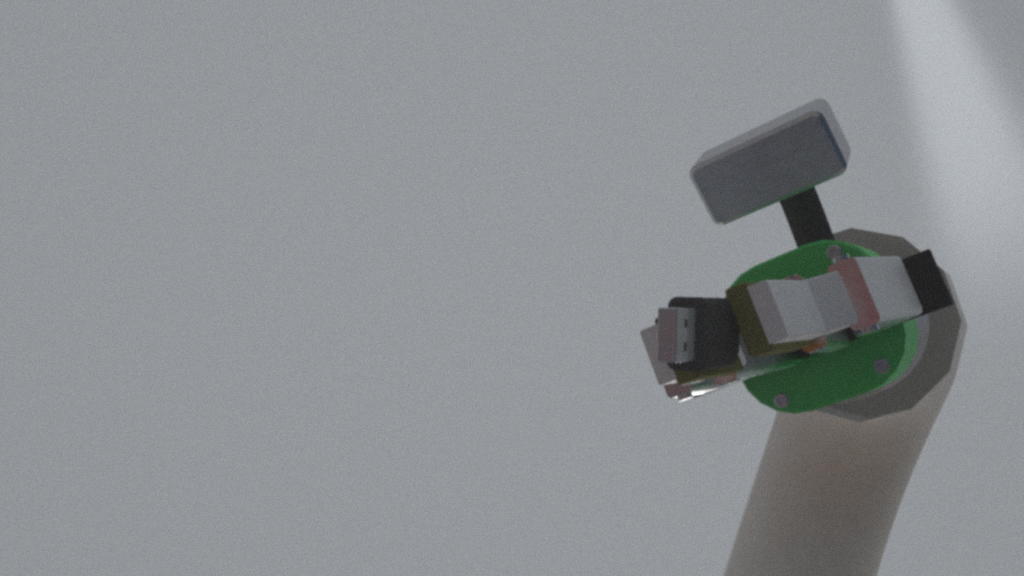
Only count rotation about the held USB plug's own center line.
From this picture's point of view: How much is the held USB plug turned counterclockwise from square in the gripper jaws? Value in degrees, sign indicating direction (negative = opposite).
-23.2
